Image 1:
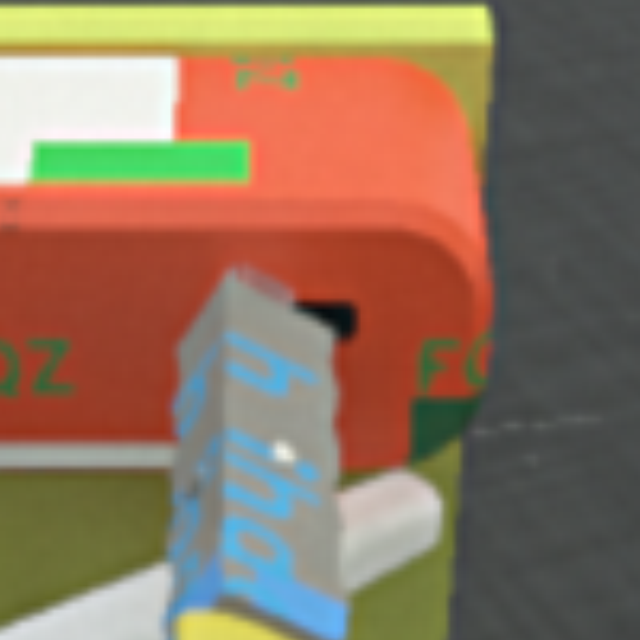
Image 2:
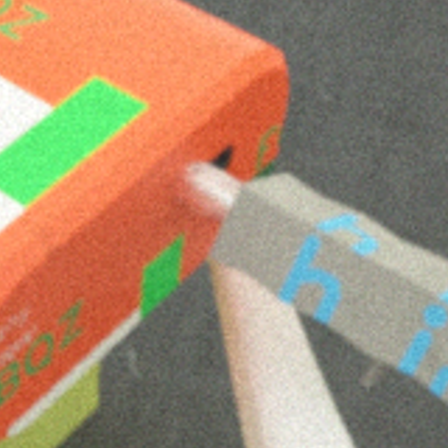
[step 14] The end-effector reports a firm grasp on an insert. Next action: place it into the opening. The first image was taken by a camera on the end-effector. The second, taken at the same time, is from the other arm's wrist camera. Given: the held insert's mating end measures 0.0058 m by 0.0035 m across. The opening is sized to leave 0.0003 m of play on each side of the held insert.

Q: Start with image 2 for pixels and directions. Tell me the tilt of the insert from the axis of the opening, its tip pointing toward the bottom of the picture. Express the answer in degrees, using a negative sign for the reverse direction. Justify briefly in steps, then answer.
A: Tip at (185, 178)
20 mm back along its center line: (364, 281)
If it were straight, that would be at (364, 281)
The difference has a component of 0.0 px toward the bottom of the picture
At about 11.26 px/mm, that's 0.0 / 11.26 = 0.0 mm
Its rear end leans asin(0.0 / 20) = 0° that way
So: 0
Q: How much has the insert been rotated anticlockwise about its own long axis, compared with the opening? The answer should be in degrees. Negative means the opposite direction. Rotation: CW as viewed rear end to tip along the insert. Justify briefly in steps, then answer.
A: Across its tip, its midline runs from (179, 193) to (192, 162)
Matched to the opening, that would run from (184, 190) to (187, 165)
So it's rolled about 31° clockwise
So: -31
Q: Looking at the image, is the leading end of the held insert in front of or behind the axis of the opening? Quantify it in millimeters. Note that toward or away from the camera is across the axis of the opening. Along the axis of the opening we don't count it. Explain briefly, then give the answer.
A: Image 2: tip at (185, 178), opening at (214, 169)
Image 1: tip at (255, 291), opening at (319, 321)
Let g be the gap along the axis, d the offset away from image 2's camera, and s the offset downward in image 2
s ≈ 2.1 mm
In image 2 it looks -2.0 mm out along the axis: 0.93 g + 0.37 d = -2.0
In image 1 it looks -5.1 mm across the axis (right is positive): 0.6 d - 0.8 s = -5.1
Solving: g = 0.1 mm, d = -5.7 mm
So: in front, 5.7 mm
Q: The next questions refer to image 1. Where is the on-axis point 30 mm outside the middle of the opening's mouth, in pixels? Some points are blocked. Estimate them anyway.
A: (328, 546)
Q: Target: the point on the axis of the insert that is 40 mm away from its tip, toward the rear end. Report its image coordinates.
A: (255, 604)
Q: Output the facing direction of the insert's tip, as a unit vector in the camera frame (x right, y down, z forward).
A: [0.00, -0.68, 0.73]
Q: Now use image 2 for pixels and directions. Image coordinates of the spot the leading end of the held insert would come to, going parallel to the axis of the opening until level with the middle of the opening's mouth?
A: (184, 177)
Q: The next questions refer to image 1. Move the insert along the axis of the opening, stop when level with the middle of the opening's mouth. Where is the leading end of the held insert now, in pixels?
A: (255, 290)
